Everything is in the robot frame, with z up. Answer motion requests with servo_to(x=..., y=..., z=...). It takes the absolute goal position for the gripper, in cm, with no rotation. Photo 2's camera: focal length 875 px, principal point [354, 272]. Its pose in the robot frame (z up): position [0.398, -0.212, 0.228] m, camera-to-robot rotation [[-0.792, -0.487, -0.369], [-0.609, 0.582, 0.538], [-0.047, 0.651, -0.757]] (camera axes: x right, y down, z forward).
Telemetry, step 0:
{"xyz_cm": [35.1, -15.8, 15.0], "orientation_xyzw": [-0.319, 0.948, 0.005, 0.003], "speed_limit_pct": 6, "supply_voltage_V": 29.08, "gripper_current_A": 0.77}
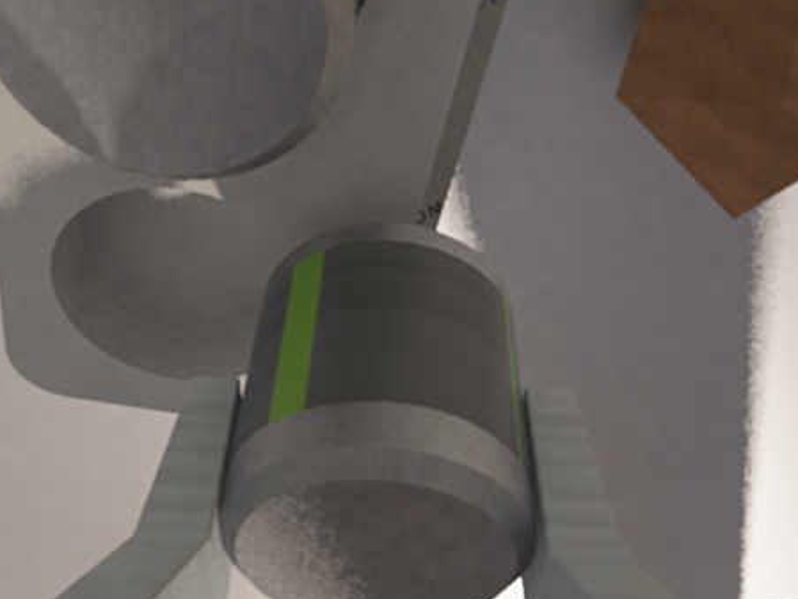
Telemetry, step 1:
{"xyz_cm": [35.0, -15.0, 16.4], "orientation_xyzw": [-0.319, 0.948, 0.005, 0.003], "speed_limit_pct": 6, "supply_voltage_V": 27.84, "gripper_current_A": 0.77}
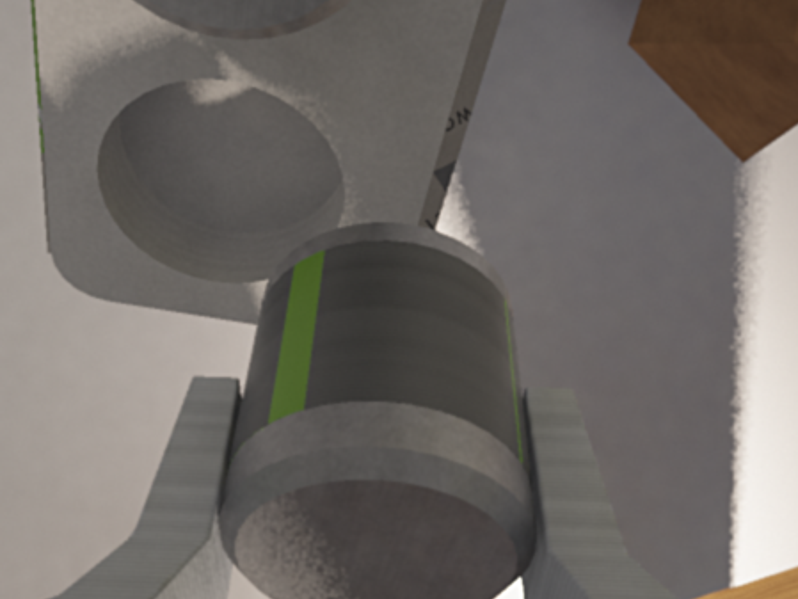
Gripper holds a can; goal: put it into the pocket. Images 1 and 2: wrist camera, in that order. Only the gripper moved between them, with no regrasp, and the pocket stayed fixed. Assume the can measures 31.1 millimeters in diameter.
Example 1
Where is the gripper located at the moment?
[35.0, -15.0, 16.4]
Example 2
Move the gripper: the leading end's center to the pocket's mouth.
servo_to(x=37.1, y=-13.9, z=14.6)
